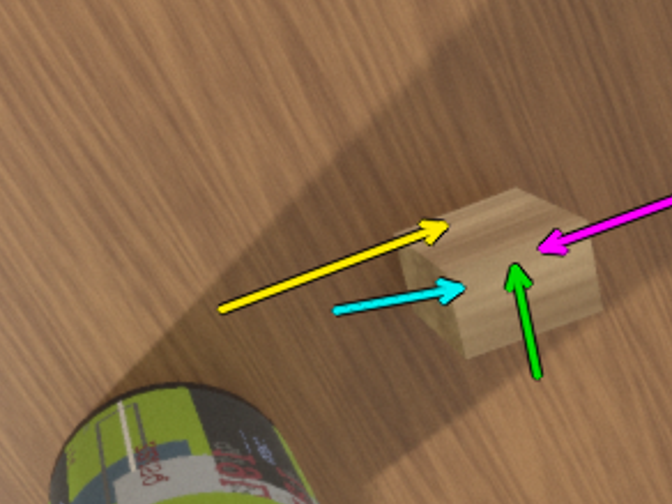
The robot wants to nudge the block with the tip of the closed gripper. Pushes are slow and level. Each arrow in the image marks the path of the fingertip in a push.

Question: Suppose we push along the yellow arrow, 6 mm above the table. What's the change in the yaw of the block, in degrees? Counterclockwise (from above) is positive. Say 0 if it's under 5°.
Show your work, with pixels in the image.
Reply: The push goes from (221, 309) to (443, 225).
In the image, it goes mostly right.
The center of mass is at (492, 270). Projected to the push's height, it's at (472, 257).
The push's line passes above the center of mass.
Pushing right, above the center of mass, turns it clockwise.
Answer: -20
